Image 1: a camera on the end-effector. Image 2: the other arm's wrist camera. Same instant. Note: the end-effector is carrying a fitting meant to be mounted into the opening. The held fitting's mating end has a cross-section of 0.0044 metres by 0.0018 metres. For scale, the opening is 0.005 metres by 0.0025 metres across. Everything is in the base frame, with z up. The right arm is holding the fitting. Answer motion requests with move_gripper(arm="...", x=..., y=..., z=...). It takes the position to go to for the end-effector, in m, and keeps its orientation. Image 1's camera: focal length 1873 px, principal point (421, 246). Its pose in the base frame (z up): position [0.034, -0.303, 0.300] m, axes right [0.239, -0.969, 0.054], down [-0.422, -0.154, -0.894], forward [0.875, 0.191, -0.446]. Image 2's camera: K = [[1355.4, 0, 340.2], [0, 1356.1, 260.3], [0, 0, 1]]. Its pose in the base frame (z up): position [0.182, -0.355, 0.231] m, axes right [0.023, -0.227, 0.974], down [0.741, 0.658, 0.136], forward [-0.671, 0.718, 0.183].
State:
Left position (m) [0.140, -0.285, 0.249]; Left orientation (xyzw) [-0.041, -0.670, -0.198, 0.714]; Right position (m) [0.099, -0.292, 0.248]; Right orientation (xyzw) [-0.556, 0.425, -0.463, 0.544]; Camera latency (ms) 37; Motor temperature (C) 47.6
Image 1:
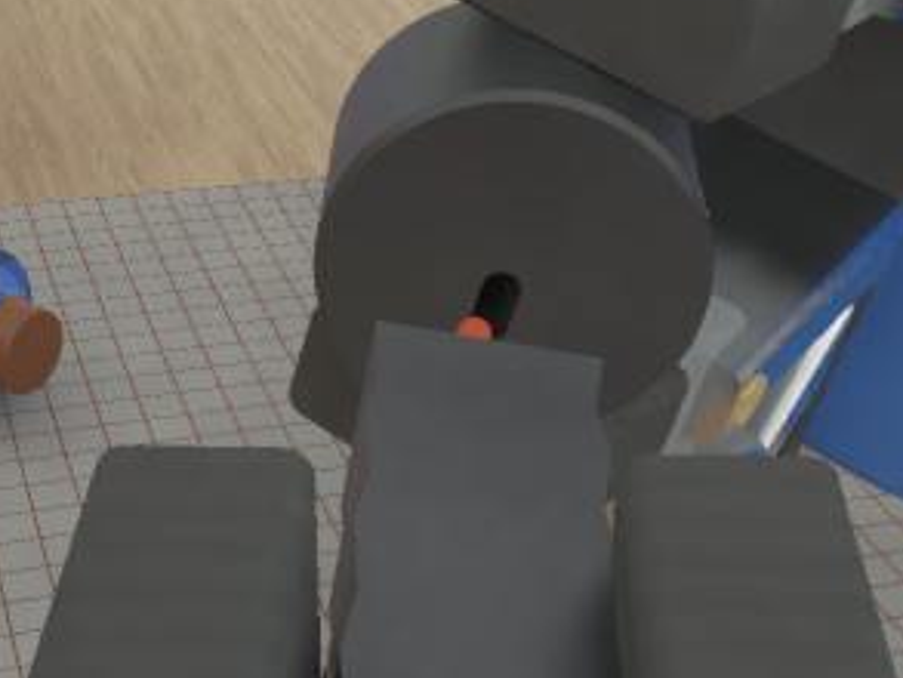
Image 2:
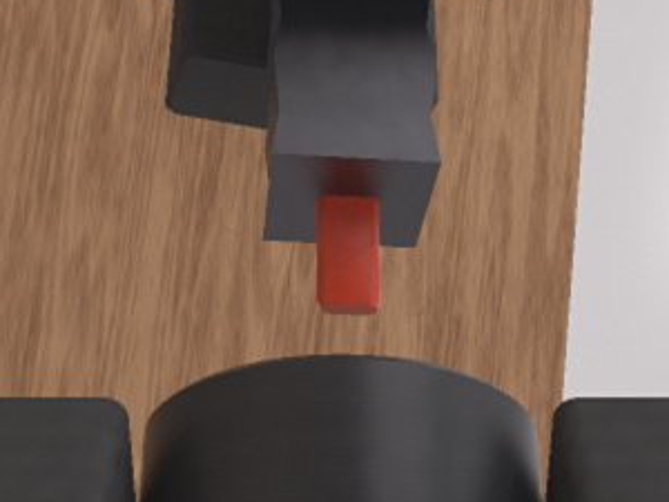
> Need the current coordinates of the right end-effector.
[0.099, -0.292, 0.248]
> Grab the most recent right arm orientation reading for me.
[-0.556, 0.425, -0.463, 0.544]
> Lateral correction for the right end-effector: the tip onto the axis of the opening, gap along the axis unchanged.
move_gripper(arm="right", x=0.099, y=-0.294, z=0.245)
